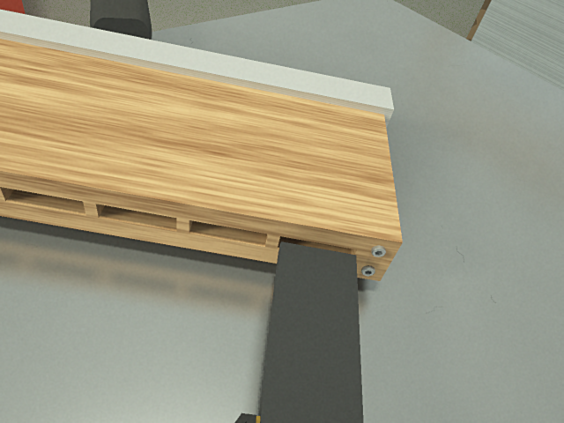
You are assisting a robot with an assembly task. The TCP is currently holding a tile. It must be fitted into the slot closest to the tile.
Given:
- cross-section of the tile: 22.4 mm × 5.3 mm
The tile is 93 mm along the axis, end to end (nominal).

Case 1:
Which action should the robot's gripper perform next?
It's lined up and straight, so slide it straight in.

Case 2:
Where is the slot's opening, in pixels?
(316, 249)

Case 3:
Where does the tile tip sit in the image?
(316, 253)

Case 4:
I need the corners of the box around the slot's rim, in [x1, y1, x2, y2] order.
[276, 236, 357, 261]

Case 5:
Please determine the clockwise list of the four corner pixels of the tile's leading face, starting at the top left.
(281, 241), (356, 254), (351, 265), (278, 252)

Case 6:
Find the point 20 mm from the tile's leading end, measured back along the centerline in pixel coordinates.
(314, 312)

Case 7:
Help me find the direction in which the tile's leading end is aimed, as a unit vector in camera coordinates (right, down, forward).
[0.09, -0.71, 0.70]

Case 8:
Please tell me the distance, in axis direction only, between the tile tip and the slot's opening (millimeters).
1.6 mm

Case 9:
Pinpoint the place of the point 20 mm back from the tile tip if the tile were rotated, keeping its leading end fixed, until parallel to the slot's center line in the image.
(314, 312)

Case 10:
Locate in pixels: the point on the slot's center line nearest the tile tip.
(316, 253)

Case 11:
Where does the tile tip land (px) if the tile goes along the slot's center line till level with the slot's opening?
(316, 249)

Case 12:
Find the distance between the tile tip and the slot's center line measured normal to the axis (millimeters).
0.1 mm
